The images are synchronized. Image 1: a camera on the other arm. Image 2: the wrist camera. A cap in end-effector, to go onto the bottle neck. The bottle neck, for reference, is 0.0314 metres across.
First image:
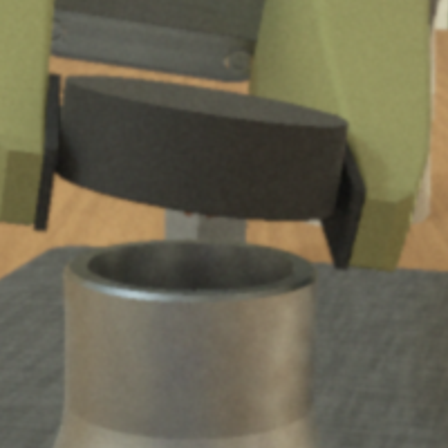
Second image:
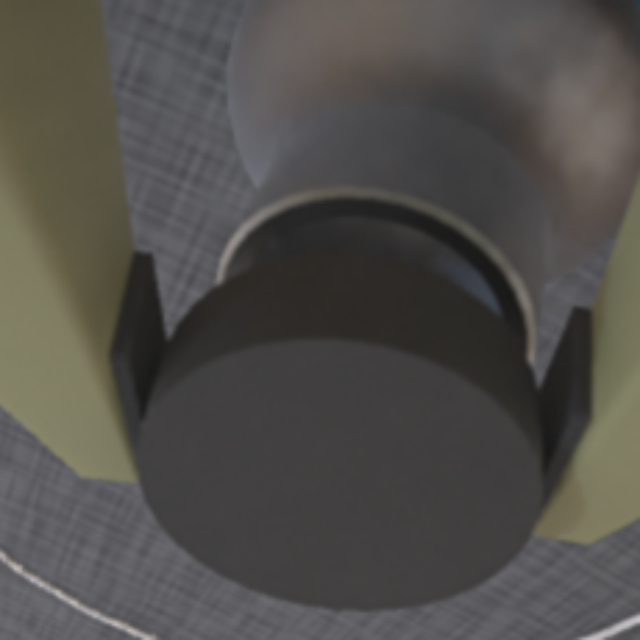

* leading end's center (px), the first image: (194, 190)
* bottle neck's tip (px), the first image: (191, 265)
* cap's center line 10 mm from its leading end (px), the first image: (206, 108)
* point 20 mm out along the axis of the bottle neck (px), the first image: (193, 103)
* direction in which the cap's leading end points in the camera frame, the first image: [-0.16, 0.97, 0.21]
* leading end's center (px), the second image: (348, 403)
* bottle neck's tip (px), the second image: (371, 327)
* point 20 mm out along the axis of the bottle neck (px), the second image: (322, 477)
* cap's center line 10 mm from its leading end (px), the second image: (338, 484)
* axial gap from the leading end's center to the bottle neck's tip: 10 mm
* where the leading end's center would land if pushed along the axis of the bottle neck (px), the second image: (370, 337)
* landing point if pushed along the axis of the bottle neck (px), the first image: (193, 267)
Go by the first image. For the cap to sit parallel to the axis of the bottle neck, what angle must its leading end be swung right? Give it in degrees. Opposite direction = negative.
7.8
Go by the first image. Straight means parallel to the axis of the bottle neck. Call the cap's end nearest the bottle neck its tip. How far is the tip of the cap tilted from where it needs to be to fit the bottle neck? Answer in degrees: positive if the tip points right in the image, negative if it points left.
-7.8°
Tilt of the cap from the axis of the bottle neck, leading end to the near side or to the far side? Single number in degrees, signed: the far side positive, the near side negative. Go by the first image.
-1.8
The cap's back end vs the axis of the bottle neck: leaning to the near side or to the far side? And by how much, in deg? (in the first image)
far side, 1.8 degrees
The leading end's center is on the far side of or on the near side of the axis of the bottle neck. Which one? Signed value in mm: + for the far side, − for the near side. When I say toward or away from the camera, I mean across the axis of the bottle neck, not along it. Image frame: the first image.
-1
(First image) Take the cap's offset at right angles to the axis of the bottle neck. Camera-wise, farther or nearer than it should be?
Nearer
